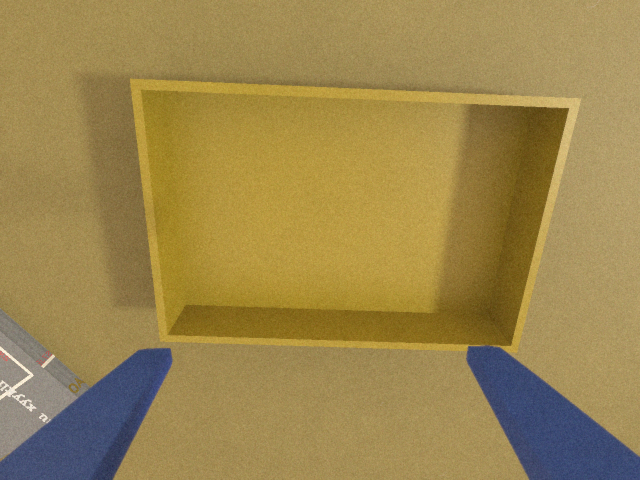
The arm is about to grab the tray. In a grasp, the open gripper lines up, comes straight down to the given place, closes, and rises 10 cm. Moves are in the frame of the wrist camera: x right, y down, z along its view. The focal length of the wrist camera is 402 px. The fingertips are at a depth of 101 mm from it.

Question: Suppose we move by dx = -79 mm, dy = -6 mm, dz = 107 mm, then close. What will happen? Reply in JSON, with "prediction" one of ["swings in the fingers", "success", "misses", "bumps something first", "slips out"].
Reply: {"prediction": "success"}

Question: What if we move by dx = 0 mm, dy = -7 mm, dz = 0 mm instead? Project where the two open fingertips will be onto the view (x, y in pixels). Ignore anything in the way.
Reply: (171, 328) and (466, 325)

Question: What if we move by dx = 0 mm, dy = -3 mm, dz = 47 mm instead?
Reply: (218, 310) and (420, 309)

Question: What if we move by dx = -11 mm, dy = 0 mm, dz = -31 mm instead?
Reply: (40, 405) and (465, 402)
